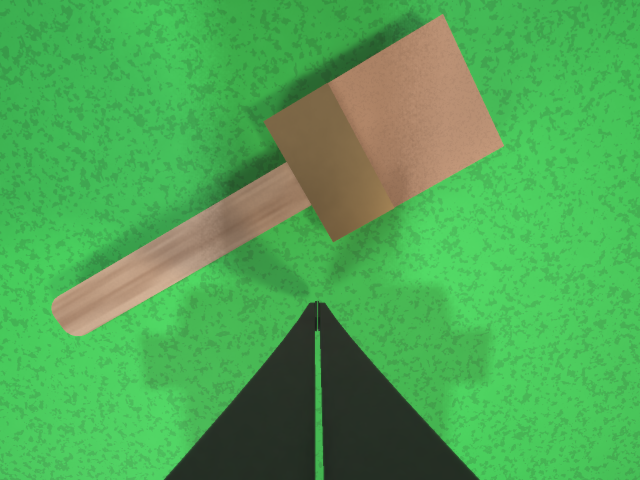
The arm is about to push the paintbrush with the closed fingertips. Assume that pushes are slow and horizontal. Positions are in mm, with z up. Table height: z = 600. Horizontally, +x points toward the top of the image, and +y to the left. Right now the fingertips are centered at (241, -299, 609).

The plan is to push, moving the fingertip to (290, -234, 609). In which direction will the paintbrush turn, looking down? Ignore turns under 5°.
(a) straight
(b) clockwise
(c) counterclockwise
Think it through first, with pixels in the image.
The push goes from (317, 307) to (141, 180).
In the image, it goes mostly left.
The center of mass is at (302, 181).
The push's line passes below the center of mass.
Pushing left, below the center of mass, turns it clockwise.
Answer: b

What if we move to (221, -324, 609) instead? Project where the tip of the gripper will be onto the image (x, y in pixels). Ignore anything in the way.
(377, 352)

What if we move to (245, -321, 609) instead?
(372, 297)
